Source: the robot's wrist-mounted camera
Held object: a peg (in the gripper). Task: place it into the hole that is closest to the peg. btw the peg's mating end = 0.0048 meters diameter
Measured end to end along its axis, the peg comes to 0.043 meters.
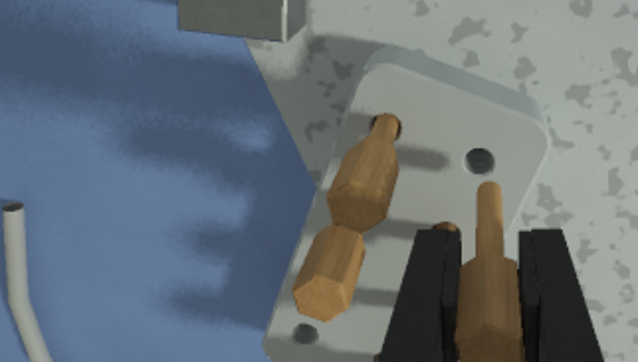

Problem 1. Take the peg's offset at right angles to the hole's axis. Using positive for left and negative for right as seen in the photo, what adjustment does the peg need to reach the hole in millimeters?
+2.2 mm
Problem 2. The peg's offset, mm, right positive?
2.2 mm
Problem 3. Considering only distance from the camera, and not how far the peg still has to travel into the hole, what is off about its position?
It is too far from the camera
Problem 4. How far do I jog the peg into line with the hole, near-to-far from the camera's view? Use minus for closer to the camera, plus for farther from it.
-1.6 mm
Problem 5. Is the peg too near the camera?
No
